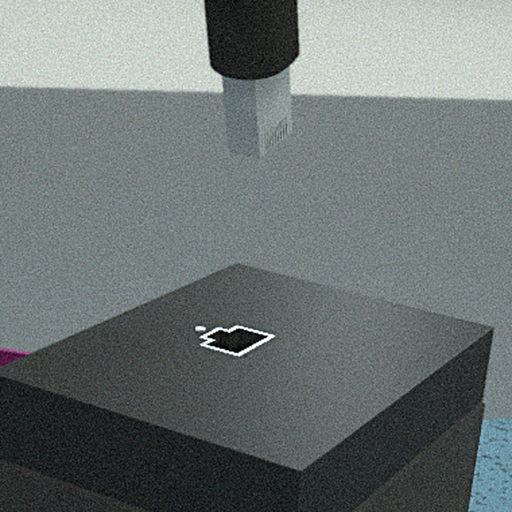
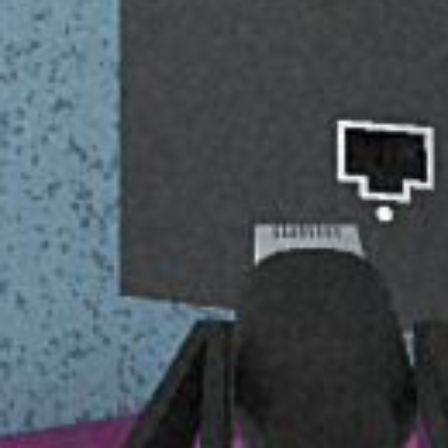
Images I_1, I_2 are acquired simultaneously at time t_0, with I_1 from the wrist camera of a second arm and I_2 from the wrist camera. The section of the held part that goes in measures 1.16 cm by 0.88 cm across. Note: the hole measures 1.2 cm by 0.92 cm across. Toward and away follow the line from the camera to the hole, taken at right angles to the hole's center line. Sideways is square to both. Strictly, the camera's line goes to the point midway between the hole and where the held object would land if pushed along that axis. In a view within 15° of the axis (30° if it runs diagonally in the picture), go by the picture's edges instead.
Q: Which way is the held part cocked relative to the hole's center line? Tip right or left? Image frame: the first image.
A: Right

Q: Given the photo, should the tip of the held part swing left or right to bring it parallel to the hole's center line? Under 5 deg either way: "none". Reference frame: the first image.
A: Left

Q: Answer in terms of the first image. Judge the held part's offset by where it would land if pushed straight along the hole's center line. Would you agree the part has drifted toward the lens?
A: No

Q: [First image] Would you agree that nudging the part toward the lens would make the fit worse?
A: No

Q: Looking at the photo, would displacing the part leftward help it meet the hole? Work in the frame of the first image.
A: Yes

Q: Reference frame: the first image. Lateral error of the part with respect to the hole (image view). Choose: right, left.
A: Right

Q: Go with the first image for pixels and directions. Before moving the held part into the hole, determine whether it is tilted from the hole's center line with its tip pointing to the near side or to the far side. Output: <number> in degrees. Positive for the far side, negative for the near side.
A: 14

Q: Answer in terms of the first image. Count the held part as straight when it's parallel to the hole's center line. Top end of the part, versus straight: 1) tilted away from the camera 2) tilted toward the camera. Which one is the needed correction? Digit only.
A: 1

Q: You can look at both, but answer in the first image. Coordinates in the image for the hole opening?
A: (238, 340)

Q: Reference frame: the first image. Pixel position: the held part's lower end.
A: (260, 142)

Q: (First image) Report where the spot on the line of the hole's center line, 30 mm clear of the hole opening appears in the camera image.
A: (247, 184)

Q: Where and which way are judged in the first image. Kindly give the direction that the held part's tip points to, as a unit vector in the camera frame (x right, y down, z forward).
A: [0.05, 0.75, 0.65]

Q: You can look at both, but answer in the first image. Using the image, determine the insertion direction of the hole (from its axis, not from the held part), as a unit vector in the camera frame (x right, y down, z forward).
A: [-0.08, 0.89, 0.45]

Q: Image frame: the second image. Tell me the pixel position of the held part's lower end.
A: (305, 253)

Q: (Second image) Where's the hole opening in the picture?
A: (384, 154)

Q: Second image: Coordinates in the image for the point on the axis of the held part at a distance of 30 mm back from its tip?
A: (323, 390)

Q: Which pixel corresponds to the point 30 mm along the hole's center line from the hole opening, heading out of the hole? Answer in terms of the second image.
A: (347, 233)

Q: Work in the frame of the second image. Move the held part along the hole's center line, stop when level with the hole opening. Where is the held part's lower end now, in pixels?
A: (360, 151)

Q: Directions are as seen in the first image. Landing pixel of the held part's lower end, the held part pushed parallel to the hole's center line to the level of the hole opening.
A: (247, 335)

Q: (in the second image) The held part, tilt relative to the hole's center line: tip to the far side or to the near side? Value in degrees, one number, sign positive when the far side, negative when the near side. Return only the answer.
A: 7

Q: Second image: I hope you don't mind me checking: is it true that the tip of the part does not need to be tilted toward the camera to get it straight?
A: No
